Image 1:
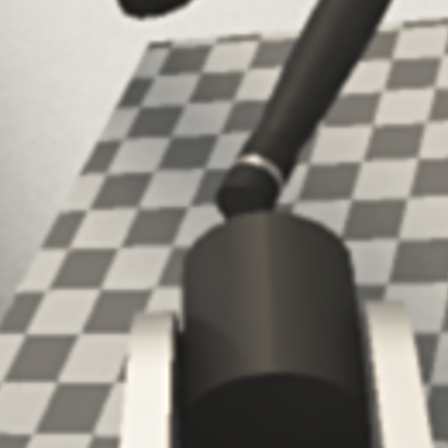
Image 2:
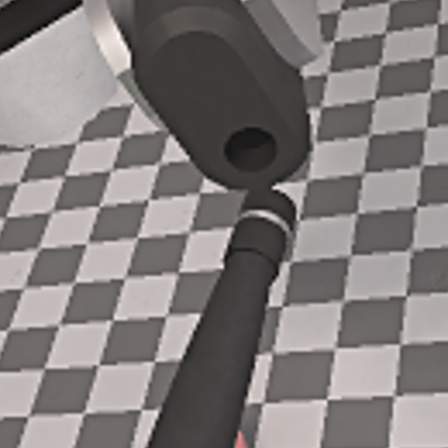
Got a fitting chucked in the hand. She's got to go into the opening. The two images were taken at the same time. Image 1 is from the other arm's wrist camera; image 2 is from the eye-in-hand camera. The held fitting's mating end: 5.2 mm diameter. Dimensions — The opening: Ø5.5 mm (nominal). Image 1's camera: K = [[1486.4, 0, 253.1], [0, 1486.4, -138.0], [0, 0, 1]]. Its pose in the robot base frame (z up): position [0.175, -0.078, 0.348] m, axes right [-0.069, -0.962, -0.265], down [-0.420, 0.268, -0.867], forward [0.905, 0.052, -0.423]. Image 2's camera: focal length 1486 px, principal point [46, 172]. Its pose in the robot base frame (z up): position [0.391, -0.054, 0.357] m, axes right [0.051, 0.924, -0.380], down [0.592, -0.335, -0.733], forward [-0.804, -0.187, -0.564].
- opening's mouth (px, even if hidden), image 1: [272, 349]
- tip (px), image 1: [241, 207]
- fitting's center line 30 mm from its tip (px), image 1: [344, 19]
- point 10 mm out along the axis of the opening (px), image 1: [267, 254]
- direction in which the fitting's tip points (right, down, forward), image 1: [-0.35, 0.47, -0.81]
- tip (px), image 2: [270, 205]
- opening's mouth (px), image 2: [250, 150]
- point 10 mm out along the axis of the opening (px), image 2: [256, 202]
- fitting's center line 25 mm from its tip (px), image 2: [200, 418]
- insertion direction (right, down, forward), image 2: [0.06, -0.53, 0.85]
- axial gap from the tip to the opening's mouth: 14.2 mm
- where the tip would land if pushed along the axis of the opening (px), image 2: [261, 130]
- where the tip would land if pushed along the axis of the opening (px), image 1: [244, 338]
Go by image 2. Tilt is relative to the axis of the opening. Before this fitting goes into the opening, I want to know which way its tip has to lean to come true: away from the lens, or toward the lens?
Away from the lens
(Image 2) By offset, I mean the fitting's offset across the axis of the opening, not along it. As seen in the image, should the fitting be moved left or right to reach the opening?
Left
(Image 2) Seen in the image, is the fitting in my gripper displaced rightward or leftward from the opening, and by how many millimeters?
Rightward, 1.3 mm
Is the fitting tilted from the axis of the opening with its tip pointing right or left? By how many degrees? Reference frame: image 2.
right, 18 degrees
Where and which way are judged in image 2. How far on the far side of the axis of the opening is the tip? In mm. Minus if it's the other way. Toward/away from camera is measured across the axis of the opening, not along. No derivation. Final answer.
-2.2
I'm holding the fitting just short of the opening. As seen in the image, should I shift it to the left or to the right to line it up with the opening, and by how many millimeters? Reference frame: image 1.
To the right, 2.2 mm
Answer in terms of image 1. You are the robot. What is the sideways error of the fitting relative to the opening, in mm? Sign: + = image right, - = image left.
-2.2 mm
